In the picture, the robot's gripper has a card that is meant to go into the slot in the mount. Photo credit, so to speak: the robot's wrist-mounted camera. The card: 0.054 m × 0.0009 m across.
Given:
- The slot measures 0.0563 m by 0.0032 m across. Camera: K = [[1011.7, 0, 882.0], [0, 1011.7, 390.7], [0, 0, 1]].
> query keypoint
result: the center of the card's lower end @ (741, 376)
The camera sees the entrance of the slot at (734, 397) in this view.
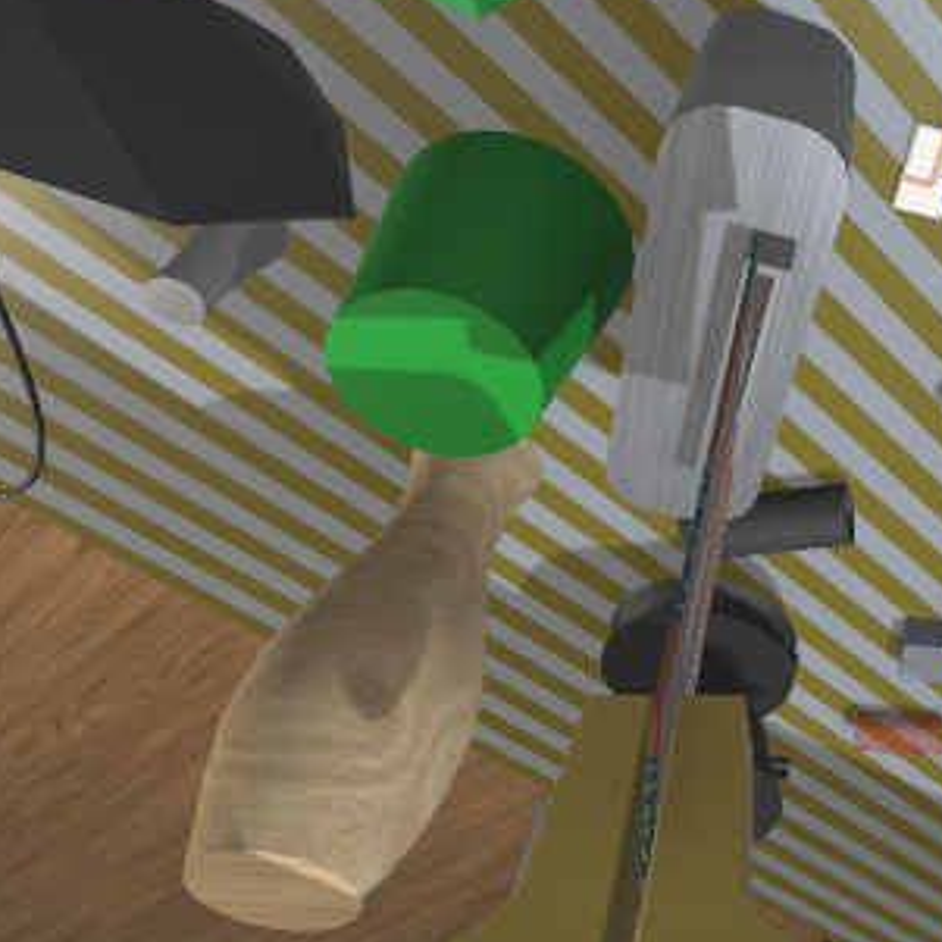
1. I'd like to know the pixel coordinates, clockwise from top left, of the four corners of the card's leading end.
(754, 242), (760, 243), (730, 488), (725, 488)
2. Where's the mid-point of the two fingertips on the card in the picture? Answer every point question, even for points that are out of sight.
(672, 726)
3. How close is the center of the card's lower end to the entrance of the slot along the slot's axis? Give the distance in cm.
1.72 cm
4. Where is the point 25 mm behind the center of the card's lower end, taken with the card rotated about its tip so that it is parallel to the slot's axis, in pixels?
(722, 478)
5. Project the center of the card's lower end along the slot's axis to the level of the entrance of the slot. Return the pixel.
(752, 319)
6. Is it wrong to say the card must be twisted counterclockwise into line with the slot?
Yes
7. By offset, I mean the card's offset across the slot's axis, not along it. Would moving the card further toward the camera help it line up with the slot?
No
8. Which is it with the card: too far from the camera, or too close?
Too close to the camera, 19.0 mm.
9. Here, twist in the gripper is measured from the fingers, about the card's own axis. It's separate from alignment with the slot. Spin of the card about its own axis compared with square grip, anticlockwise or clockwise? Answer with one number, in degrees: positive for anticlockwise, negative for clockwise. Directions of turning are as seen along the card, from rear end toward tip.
-10
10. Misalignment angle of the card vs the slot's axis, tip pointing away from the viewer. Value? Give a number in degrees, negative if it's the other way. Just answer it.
2
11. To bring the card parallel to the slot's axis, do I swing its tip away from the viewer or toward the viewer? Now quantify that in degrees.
2° toward
